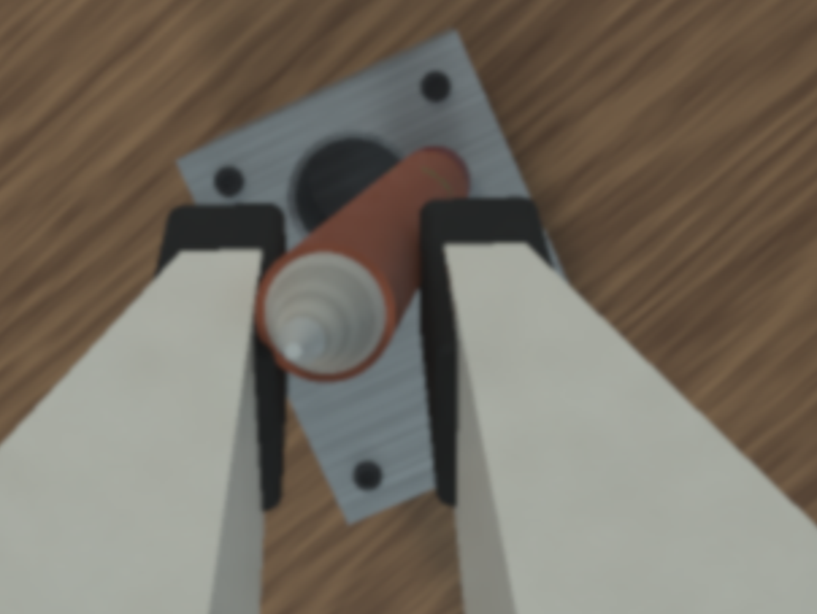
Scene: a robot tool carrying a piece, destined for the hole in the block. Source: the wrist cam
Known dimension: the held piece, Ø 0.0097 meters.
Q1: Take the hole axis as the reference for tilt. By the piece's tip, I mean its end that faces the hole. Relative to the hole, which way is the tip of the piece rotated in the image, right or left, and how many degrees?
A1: Right, 4 degrees

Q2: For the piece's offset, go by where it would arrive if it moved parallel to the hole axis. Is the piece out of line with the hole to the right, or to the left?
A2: right

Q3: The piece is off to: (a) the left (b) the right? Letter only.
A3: b

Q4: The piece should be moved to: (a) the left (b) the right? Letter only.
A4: a

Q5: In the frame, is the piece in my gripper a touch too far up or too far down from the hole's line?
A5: up
